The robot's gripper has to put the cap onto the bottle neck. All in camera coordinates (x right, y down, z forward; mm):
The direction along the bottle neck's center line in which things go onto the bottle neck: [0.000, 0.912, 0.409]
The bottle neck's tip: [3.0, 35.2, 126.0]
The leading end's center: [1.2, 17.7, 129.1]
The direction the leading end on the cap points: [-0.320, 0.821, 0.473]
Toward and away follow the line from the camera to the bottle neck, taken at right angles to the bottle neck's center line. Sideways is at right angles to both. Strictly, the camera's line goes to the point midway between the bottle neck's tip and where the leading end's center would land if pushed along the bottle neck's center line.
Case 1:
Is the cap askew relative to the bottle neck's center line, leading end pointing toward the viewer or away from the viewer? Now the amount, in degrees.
away, 5 deg
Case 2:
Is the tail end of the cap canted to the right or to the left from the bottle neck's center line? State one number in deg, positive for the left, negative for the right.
-19
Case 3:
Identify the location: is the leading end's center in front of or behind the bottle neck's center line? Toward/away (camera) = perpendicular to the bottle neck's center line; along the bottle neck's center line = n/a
behind
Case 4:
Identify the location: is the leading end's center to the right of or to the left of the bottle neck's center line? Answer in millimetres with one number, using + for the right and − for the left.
-2
